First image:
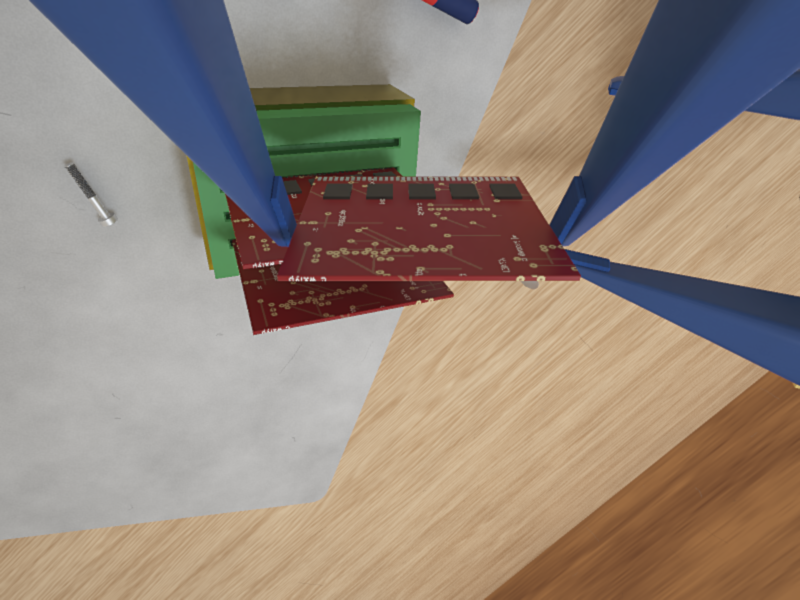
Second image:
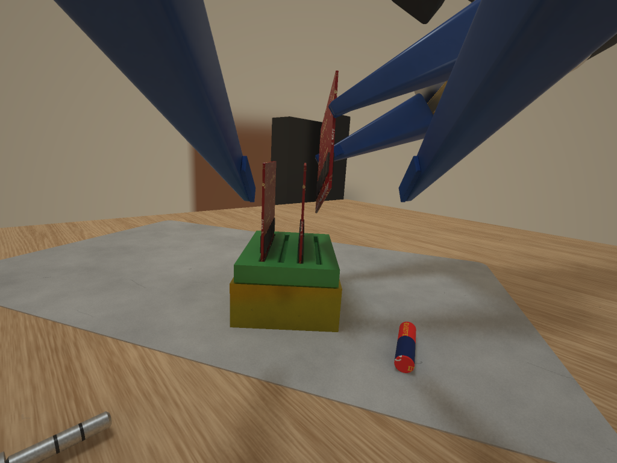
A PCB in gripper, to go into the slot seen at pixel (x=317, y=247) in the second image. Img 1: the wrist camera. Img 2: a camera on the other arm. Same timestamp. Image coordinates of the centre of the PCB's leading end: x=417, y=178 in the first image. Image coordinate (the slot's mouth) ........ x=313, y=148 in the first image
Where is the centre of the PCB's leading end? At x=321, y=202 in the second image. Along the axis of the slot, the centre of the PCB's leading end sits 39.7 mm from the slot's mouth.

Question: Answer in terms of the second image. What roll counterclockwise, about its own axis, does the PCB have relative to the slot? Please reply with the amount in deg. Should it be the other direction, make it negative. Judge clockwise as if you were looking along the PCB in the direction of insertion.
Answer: 3
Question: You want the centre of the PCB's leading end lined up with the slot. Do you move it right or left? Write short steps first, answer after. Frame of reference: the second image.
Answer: Leading end at x=321, y=202, slot at x=317, y=247
Gap along the axis ≈ 39.7 mm
Pushed straight in, it lands at x=318, y=259
Its miss has a component of 1.7 px right
Scale that way ≈ 1.36 px/mm
Offset = 1.7 / 1.36 = 1.2 mm
Answer: Left
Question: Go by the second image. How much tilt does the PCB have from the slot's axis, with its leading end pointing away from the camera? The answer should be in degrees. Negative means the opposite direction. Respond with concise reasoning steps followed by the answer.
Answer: If it were straight, the PCB would be seen about 82° from end-on
It's seen about 103° from end-on
Its tail end leans 103 - 82 = 21° away from the camera, so its leading end points toward the camera
Answer: -21
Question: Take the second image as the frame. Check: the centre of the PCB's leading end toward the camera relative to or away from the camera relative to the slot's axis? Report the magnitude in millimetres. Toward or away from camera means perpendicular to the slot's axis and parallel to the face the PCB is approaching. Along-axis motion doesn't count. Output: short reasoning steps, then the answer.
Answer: The second image: leading end at x=321, y=202, slot at x=317, y=247
The first image: leading end at x=417, y=178, slot at x=313, y=148
Let g be the gap along the axis, d the offset away from the second image's camera, and s the offset to the right in the second image
s ≈ 1.3 mm
In the second image it looks 29.8 mm out along the axis: 0.96 g + 0.28 d = 29.8
In the first image it looks 23.9 mm across the axis (right is positive): -0.8 d + 0.6 s = 23.9
Solving: g = 39.5 mm, d = -28.9 mm
Answer: Toward, 28.9 mm
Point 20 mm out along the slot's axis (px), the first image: x=325, y=165
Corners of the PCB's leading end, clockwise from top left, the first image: x=320, y=176, x=514, y=176, x=513, y=180, x=320, y=180
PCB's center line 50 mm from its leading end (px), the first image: x=424, y=241
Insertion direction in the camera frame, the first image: [-0.36, -0.54, 0.76]
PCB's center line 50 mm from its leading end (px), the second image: x=326, y=131
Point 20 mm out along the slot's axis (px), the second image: x=318, y=222
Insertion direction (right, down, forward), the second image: [-0.06, 0.97, 0.24]
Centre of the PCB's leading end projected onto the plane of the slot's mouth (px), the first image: x=380, y=145
